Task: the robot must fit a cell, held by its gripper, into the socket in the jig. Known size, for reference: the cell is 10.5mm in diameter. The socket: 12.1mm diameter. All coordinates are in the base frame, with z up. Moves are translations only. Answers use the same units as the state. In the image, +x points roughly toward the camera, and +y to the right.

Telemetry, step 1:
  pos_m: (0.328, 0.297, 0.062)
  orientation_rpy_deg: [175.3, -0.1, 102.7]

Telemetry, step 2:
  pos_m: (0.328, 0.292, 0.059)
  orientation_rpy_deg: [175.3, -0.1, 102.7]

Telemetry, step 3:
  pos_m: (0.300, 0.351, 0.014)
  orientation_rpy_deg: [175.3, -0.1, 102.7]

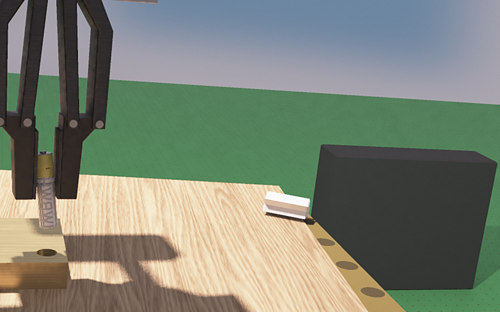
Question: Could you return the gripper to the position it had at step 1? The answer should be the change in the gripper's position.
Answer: (0.028, -0.054, 0.048)

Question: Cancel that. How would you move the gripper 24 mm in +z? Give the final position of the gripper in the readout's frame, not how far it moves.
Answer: (0.300, 0.351, 0.038)
